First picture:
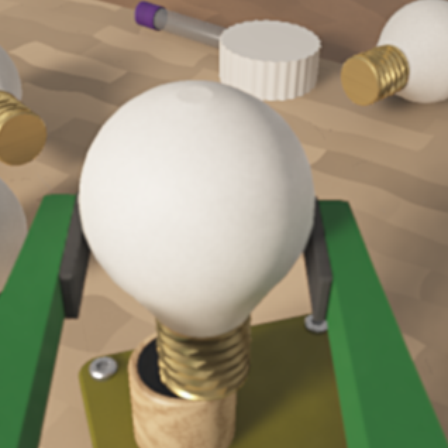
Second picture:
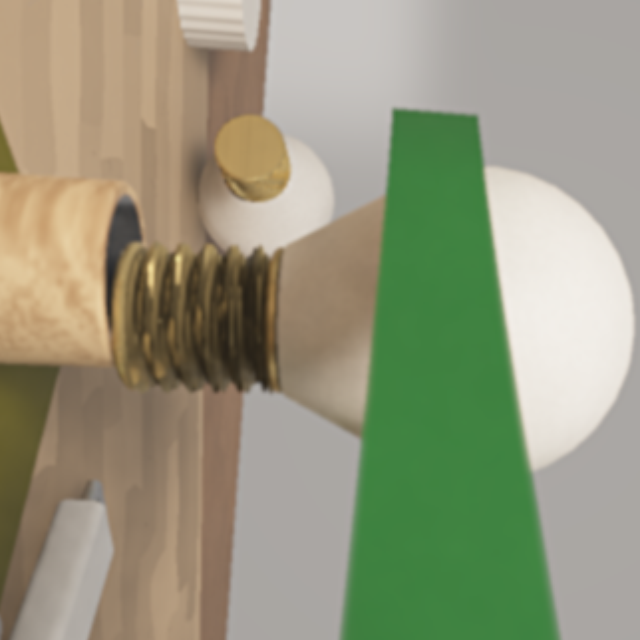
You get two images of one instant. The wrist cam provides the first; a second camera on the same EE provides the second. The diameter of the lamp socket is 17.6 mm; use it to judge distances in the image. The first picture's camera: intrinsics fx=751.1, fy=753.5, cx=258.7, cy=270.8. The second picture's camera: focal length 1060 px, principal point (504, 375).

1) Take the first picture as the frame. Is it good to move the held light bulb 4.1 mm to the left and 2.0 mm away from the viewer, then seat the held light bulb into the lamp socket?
Yes. It's already straight, so go ahead.
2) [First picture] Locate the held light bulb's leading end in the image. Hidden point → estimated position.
(205, 368)
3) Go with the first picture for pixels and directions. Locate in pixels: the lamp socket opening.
(183, 362)
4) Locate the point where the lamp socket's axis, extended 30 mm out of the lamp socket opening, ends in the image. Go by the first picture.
(180, 236)
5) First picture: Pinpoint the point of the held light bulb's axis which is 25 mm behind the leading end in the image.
(201, 265)
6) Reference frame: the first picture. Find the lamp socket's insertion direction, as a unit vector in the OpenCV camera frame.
[-0.05, 0.76, 0.65]
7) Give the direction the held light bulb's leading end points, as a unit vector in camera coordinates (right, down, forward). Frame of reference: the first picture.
[-0.02, 0.76, 0.65]
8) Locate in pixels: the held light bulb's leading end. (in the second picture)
(130, 316)
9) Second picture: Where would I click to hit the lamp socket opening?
(125, 275)
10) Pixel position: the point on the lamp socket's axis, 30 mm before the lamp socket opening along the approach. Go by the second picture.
(402, 290)
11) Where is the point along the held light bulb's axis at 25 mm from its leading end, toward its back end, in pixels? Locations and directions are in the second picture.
(359, 322)
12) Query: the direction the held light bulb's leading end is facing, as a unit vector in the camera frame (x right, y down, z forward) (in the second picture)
[-1.00, -0.02, -0.09]
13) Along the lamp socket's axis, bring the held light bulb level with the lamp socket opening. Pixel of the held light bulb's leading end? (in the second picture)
(126, 316)
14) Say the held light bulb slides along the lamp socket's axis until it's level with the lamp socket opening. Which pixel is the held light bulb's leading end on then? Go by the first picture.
(205, 370)
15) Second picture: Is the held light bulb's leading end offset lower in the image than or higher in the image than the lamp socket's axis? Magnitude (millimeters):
lower, 4.5 mm
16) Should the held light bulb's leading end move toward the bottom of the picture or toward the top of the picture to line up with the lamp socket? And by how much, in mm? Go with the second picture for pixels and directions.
up, 4.5 mm
